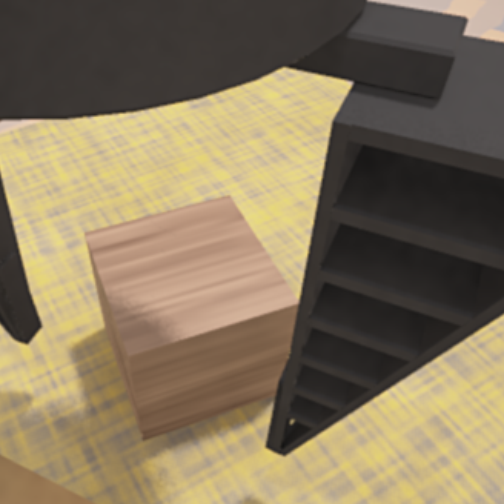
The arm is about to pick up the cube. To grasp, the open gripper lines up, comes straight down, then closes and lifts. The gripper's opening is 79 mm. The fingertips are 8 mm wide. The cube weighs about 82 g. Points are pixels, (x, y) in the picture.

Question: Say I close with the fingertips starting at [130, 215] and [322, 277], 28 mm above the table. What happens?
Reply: It slips out as the fingers close.
